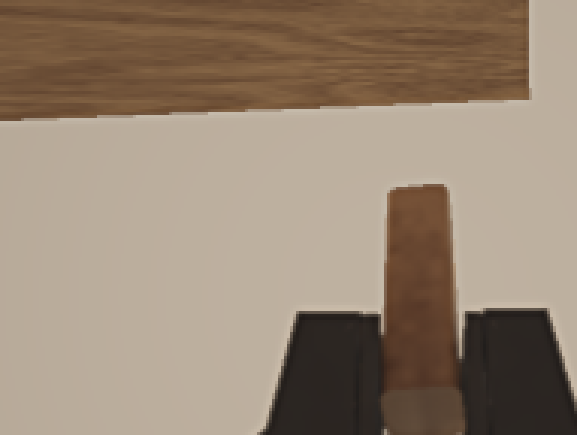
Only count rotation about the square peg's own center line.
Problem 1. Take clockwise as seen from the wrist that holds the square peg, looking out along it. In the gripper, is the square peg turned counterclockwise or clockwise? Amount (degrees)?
5.7° counterclockwise
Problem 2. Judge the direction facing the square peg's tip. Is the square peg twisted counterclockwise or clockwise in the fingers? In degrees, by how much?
5.7° clockwise
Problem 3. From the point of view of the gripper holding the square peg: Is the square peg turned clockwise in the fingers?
No
